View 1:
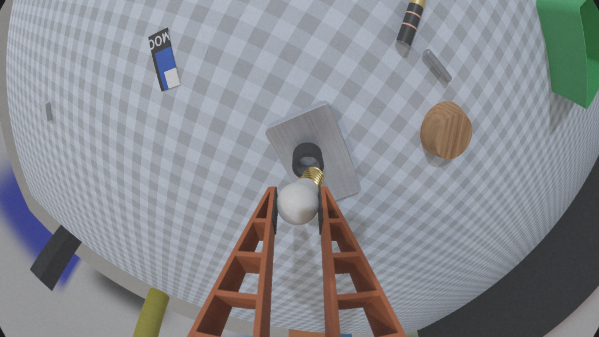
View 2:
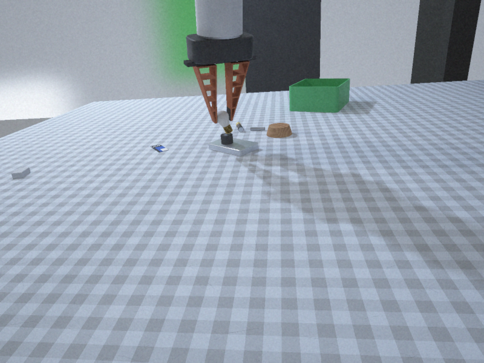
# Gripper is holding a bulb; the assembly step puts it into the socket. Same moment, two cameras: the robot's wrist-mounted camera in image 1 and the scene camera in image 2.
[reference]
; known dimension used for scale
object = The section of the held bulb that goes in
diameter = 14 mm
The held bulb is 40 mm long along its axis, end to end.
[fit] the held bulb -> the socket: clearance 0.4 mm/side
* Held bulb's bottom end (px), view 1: (314, 175)
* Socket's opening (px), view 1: (308, 166)
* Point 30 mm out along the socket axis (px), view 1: (309, 196)
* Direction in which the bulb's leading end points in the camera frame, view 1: [0.37, -0.49, 0.79]
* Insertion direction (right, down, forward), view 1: [0.00, -0.53, 0.85]
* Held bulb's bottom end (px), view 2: (229, 131)
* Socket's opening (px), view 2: (226, 134)
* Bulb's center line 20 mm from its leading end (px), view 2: (224, 121)
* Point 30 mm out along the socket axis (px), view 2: (225, 117)
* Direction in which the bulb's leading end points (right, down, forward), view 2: [0.40, 0.78, 0.48]
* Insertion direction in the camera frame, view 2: [0.07, 0.92, 0.38]
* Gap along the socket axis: 5 mm
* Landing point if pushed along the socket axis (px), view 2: (229, 134)
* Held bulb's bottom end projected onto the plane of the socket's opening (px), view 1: (314, 171)

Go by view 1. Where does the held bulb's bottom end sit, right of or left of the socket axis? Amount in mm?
4 mm right

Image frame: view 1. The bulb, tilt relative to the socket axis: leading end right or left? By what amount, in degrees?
21 degrees right

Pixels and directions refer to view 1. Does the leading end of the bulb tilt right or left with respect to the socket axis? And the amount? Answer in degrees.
21 degrees right

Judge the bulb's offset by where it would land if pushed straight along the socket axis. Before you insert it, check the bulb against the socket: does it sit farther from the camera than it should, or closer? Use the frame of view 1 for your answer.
Farther

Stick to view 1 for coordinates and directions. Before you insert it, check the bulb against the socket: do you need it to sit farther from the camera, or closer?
Closer

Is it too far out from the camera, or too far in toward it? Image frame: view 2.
Too far in toward the camera, 2 mm.

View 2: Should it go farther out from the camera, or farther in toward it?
Farther out from the camera, 2 mm.
